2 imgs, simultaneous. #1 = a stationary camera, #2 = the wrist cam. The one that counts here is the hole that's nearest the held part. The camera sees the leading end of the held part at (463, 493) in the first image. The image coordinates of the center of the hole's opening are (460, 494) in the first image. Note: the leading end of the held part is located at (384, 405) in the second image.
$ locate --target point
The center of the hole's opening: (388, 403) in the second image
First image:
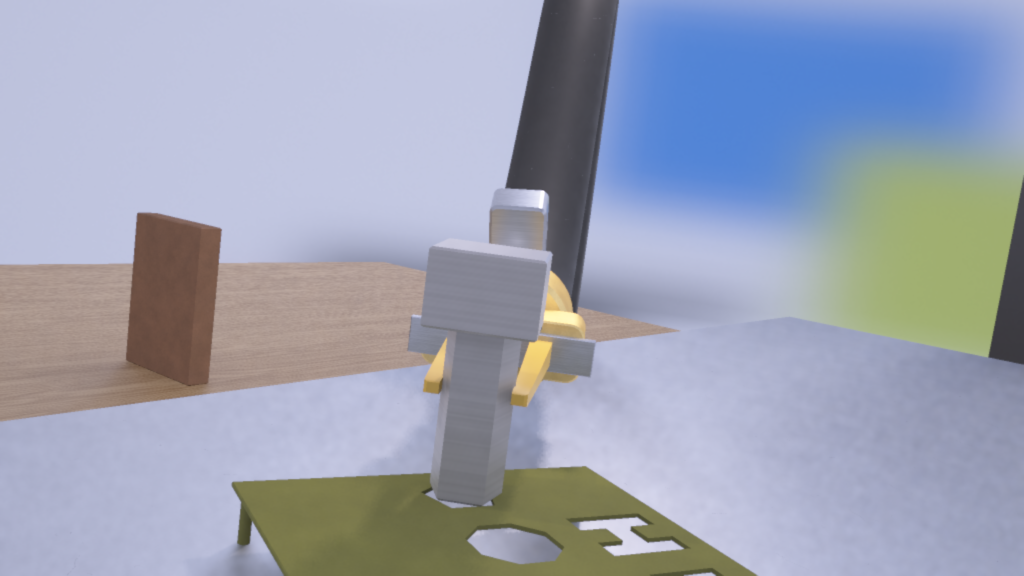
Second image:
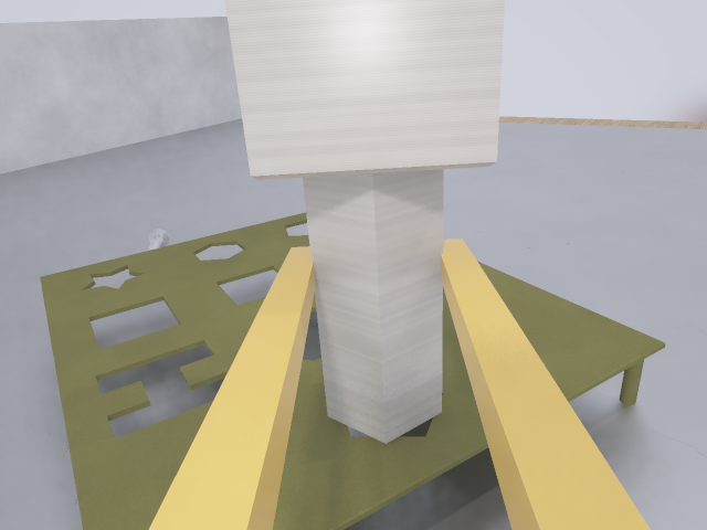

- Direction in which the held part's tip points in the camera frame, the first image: [-0.13, 0.98, 0.13]
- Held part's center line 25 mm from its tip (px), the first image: (471, 435)
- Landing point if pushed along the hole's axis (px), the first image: (463, 494)
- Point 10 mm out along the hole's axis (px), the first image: (462, 471)
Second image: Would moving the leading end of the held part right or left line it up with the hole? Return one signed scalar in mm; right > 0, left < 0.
1.3
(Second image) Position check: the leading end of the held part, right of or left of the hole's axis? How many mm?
1.3 mm left
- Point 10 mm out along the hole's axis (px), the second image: (387, 373)
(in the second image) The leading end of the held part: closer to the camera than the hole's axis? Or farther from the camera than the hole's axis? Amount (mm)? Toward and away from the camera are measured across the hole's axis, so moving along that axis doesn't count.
1.2 mm closer
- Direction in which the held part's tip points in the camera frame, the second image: [0.06, 0.91, 0.41]
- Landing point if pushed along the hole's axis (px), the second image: (384, 406)
